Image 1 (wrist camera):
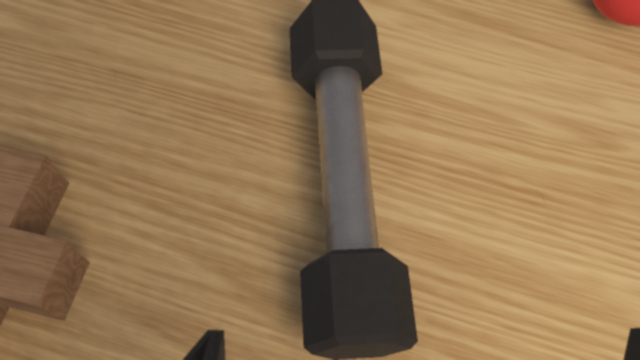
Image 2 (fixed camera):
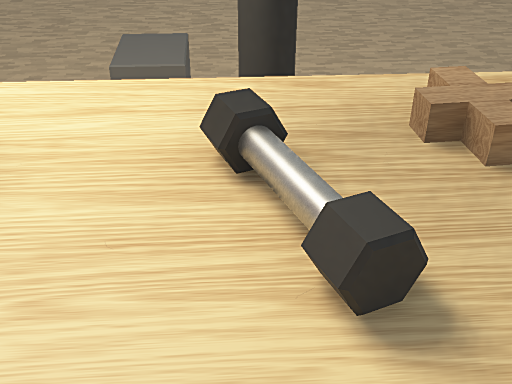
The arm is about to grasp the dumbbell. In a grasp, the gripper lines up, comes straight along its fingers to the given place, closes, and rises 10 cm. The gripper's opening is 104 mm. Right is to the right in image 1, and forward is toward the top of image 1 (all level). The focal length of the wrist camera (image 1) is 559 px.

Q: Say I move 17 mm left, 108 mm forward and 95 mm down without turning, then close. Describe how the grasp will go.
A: It's held firmly, and lifts cleanly.
